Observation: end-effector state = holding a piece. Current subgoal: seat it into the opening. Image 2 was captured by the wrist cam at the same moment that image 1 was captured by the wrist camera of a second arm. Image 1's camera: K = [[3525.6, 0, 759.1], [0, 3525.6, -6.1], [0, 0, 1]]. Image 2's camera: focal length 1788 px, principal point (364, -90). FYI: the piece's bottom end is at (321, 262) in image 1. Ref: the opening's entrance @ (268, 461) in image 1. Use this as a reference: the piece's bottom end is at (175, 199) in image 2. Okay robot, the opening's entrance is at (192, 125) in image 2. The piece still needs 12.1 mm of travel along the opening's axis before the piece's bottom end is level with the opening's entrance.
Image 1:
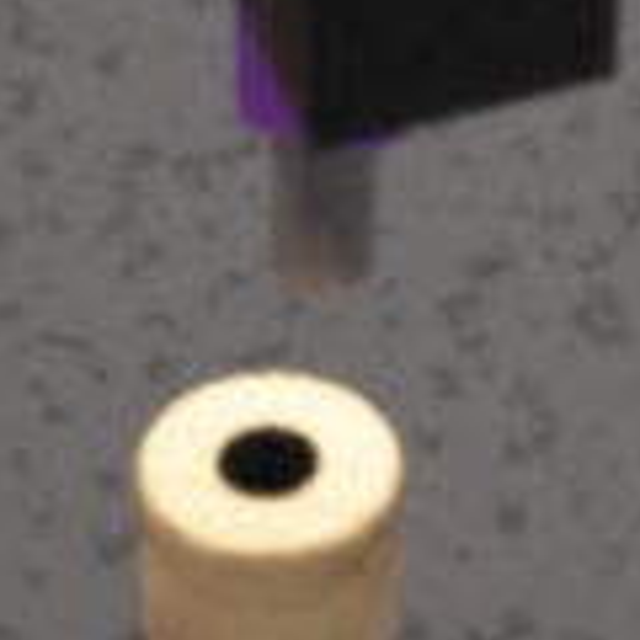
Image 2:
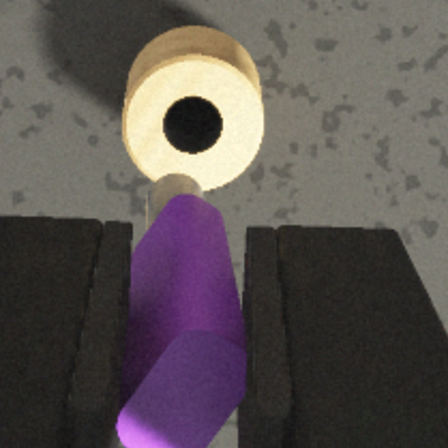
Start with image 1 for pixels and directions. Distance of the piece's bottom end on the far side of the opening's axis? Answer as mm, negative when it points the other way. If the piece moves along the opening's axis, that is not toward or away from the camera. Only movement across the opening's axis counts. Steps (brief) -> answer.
Image 1: tip at (321, 262), opening at (268, 461)
Image 2: tip at (175, 199), opening at (192, 125)
Let g be the gap along the axis, d the offset away from image 1's camera, and s the offset to the right in image 1
s ≈ 2.3 mm
In image 1 it looks 8.2 mm out along the axis: 0.7 g + 0.72 d - 0.01 s = 8.2
In image 2 it looks -1.1 mm across the axis (right is positive): 0.94 d - 0.33 s = -1.1
Solving: g = 12.1 mm, d = -0.4 mm
Answer: -0.4

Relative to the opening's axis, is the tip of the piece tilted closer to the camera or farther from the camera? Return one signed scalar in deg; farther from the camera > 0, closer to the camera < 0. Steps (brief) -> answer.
If it were straight, the piece would be seen about 47° from end-on
It's seen about 50° from end-on
Its back end leans 50 - 47 = 3° farther from the camera, so its tip points closer to the camera
Answer: -3

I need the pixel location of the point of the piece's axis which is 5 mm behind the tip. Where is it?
(324, 168)

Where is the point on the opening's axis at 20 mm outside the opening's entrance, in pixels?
(263, 113)

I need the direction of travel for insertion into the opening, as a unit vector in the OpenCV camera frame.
[-0.08, 0.78, 0.62]

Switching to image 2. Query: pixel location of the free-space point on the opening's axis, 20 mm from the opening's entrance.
(190, 207)

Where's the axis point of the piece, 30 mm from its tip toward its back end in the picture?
(185, 387)

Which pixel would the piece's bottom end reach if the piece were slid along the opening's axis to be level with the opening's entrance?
(178, 149)

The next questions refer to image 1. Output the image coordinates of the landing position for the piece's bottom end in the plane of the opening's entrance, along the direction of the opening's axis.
(322, 466)

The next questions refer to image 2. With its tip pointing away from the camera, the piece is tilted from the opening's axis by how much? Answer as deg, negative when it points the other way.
-2

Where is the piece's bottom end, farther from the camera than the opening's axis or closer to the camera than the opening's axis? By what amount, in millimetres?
Farther, 2.1 mm

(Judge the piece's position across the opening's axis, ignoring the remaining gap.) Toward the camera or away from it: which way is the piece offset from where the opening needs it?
Away
